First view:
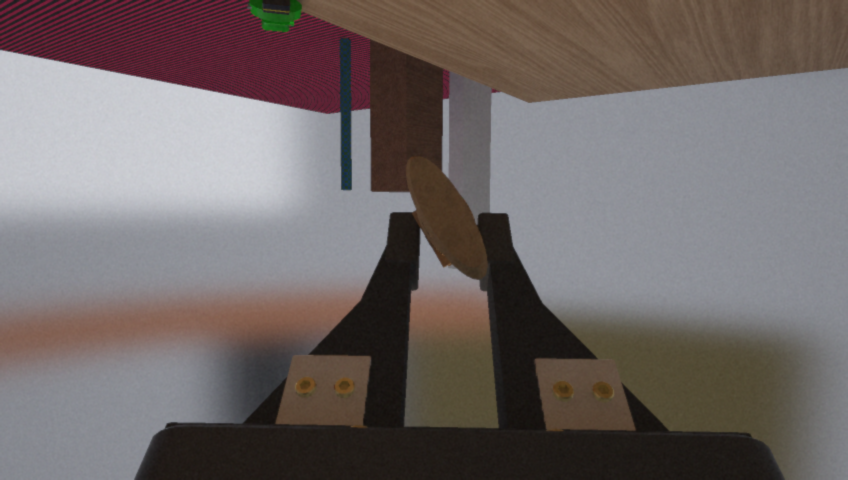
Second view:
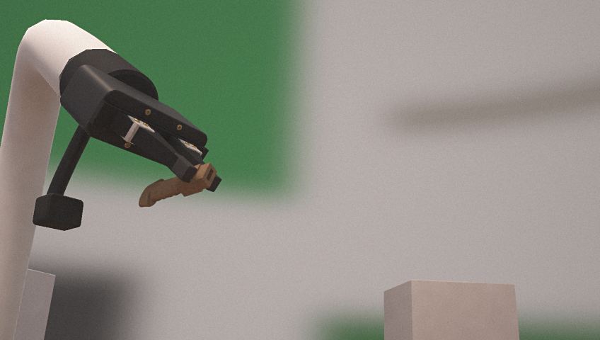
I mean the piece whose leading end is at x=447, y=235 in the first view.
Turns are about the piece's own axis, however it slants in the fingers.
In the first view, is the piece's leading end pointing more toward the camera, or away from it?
Away

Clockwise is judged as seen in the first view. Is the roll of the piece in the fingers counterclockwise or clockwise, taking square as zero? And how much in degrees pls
Counterclockwise, 30°

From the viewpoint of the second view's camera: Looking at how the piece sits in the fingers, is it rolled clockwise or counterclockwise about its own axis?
Clockwise

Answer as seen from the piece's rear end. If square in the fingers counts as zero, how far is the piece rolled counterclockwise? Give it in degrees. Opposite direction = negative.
30
